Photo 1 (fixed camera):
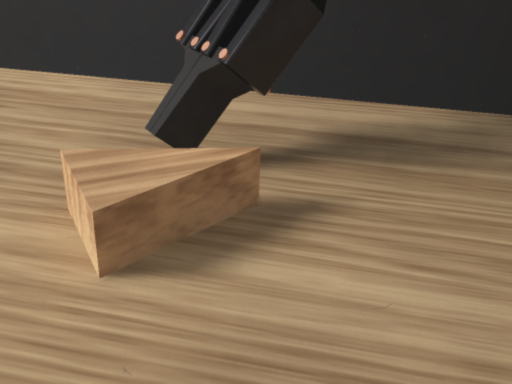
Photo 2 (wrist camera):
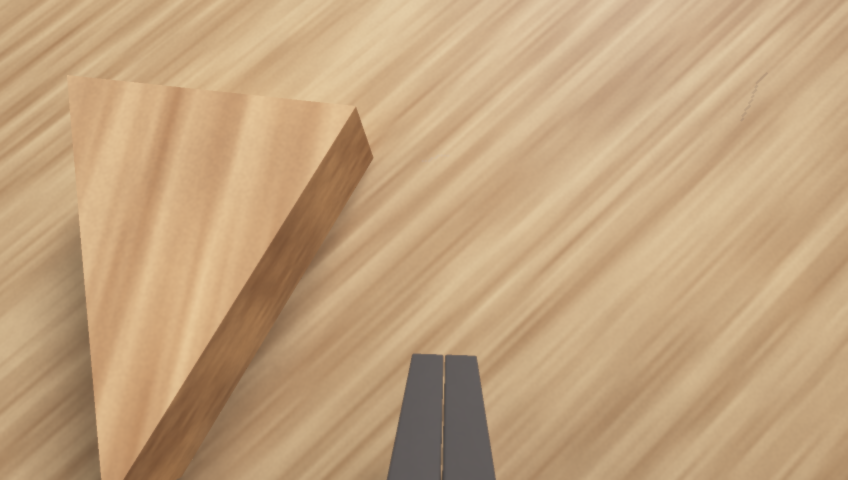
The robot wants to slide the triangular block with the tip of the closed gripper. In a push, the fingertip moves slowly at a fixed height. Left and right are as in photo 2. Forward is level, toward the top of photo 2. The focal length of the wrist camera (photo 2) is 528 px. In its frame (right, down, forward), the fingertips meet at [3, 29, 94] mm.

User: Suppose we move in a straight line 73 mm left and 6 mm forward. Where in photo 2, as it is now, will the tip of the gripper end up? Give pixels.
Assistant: [45, 368]

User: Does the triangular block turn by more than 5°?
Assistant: Yes
